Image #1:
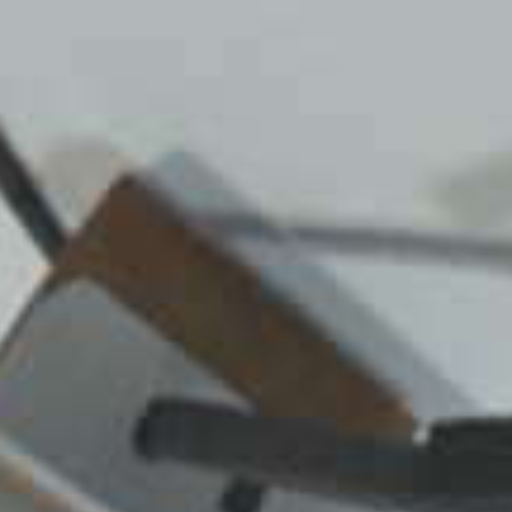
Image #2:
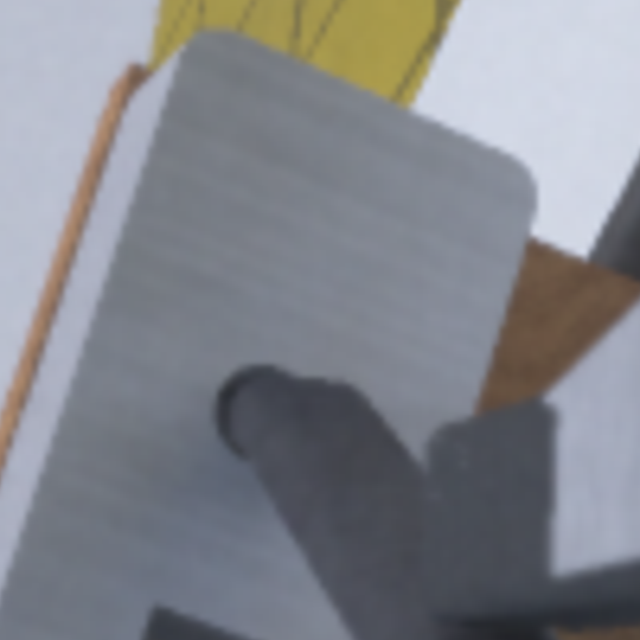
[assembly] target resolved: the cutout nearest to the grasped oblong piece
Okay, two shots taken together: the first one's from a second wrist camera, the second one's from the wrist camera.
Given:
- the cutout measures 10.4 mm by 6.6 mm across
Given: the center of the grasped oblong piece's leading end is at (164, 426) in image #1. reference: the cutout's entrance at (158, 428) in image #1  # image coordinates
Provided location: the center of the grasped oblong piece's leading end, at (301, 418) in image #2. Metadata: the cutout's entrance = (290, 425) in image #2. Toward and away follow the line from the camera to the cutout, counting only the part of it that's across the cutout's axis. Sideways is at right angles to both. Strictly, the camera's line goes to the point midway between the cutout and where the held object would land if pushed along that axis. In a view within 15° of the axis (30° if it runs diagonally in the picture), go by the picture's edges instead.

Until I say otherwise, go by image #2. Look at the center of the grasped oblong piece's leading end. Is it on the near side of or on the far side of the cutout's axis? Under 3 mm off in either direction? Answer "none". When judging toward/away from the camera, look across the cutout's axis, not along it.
none
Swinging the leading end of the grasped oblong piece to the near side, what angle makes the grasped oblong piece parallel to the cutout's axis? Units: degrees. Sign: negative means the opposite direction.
16
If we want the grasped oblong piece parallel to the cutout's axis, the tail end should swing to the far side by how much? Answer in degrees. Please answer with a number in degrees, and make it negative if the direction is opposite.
16
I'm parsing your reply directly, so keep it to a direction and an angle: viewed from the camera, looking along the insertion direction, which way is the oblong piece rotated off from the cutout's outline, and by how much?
counterclockwise 17°
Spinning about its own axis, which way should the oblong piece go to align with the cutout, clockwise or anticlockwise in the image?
It should go clockwise.
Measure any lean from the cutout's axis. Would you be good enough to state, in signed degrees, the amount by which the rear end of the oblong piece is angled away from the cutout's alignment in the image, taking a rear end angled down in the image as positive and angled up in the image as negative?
+16°
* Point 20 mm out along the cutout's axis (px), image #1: (220, 417)
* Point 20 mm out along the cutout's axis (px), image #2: (387, 377)
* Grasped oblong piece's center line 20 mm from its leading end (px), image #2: (357, 500)
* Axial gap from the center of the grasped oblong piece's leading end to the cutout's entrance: 2.3 mm
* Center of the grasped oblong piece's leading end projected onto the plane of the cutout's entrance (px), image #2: (290, 423)
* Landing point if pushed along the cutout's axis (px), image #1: (157, 427)
